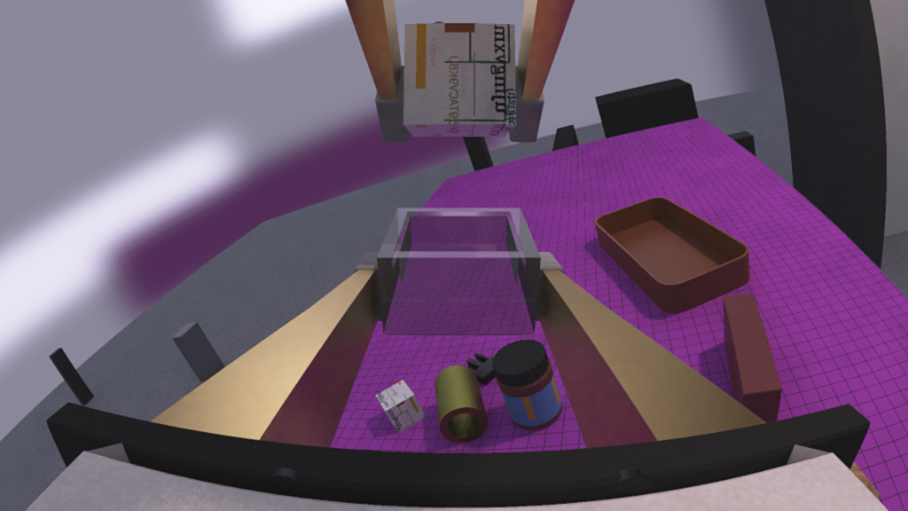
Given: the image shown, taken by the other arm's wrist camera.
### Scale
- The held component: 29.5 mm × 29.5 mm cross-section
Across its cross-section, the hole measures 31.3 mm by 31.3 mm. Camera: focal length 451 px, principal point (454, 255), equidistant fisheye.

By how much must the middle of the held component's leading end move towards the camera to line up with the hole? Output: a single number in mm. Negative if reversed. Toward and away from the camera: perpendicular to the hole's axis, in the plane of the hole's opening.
9

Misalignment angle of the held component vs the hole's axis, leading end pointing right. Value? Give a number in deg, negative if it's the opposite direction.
-0.1
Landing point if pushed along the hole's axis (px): (459, 219)
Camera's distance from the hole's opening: 13.2 cm
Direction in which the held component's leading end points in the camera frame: [0.00, 0.99, 0.15]

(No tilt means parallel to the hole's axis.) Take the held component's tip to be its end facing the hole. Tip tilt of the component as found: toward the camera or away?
As found, the tip is tilted 14.7° toward the camera.

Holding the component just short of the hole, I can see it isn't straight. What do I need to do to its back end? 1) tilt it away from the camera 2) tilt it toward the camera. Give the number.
2

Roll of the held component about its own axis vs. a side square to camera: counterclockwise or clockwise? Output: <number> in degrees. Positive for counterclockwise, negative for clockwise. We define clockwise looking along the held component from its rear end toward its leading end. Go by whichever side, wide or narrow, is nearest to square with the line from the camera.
0.3
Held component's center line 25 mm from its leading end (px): (459, 50)
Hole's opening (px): (458, 229)
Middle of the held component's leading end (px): (459, 131)

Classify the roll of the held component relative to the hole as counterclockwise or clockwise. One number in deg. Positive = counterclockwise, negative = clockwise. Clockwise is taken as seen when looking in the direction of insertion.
0.2

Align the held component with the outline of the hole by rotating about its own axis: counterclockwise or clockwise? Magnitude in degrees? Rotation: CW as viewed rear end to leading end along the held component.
Clockwise, 0.2°
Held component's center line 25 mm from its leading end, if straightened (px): (459, 46)
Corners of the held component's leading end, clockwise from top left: (403, 124), (516, 125), (504, 137), (414, 136)
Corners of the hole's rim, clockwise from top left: (410, 212), (507, 212), (518, 249), (398, 249)

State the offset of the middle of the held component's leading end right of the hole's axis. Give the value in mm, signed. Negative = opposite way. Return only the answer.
0
